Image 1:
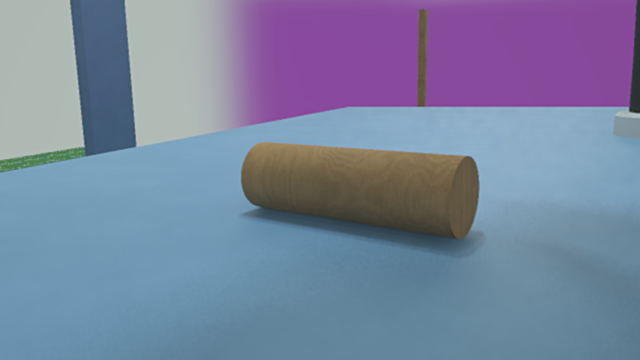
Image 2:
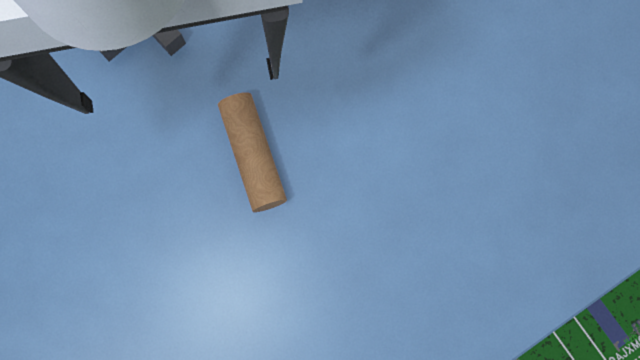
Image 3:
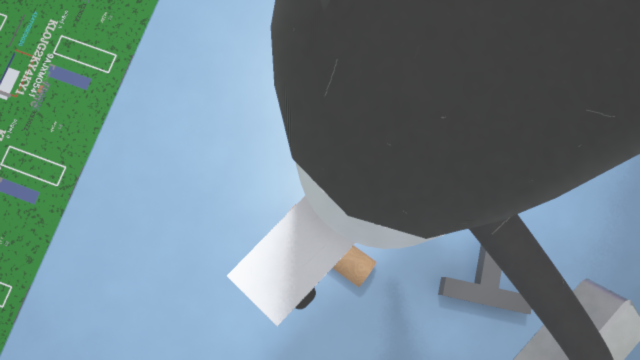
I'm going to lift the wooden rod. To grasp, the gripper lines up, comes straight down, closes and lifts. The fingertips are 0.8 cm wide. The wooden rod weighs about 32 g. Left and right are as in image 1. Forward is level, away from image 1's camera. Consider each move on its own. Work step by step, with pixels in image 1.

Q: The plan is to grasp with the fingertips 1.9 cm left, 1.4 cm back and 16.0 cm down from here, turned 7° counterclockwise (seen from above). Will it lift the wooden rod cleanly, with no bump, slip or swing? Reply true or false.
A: Open fingertips: [267, 208] and [415, 164]
Their height above the table: 1.5 cm
Way in: clear.
The fingers overlap it by 1.3 cm from their tips.
Width at the pads: 2.6 cm
Once gripped, the pads press on it about 5° from head-on.
Weight: about 32 g
Center of mass: [351, 184], 0.1 cm horizontally from the middle of where it's gripped
The pads can hold that.
Answer: true

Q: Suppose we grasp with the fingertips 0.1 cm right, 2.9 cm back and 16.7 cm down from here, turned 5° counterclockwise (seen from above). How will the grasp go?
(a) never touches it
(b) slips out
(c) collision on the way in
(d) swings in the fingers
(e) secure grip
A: Open fingertips: [330, 243] and [471, 185]
Their height above the table: 0.7 cm
Way in: clear.
The fingers overlap it by 2.0 cm from their tips.
Width at the pads: 2.7 cm
Once gripped, the pads press on it head-on.
Weight: about 32 g
Center of mass: [351, 184], 2.6 cm horizontally from the middle of where it's gripped
The pads can hold that.
Answer: e

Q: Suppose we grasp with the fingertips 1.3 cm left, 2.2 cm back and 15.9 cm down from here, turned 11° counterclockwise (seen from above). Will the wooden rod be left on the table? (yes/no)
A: Open fingertips: [292, 215] and [423, 165]
Their height above the table: 1.5 cm
Way in: clear.
The fingers overlap it by 1.3 cm from their tips.
Width at the pads: 2.7 cm
Once gripped, the pads press on it about 5° from head-on.
Weight: about 32 g
Center of mass: [351, 184], 1.0 cm horizontally from the middle of where it's gripped
The pads can hold that.
Answer: no

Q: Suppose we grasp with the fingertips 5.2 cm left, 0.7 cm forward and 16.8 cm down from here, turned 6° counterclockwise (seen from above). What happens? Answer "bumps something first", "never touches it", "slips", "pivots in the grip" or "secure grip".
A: Open fingertips: [178, 220] and [342, 176]
Their height above the table: 0.6 cm
Way in: clear.
The fingers overlap it by 2.2 cm from their tips.
Width at the pads: 2.7 cm
Once gripped, the pads press on it head-on.
Weight: about 32 g
Center of mass: [351, 184], 3.8 cm horizontally from the middle of where it's gripped
The pads can hold that.
Answer: secure grip

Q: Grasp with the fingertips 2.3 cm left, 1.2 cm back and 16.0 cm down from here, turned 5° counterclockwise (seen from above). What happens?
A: Open fingertips: [248, 208] and [407, 165]
Their height above the table: 1.4 cm
Way in: clear.
The fingers overlap it by 1.4 cm from their tips.
Width at the pads: 2.7 cm
Once gripped, the pads press on it about 5° from head-on.
Weight: about 32 g
Center of mass: [351, 184], 0.4 cm horizontally from the middle of where it's gripped
The pads can hold that.
Answer: It's held firmly, and lifts cleanly.

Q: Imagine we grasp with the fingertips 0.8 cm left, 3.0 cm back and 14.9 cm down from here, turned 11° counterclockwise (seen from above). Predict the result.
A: Open fingertips: [311, 183] and [441, 143]
Their height above the table: 2.6 cm
Way in: clear.
The fingers overlap it by 0.2 cm from their tips.
They meet a corner or a slope.
That's too steep for friction to hold.
Answer: It slips out as the fingers close.
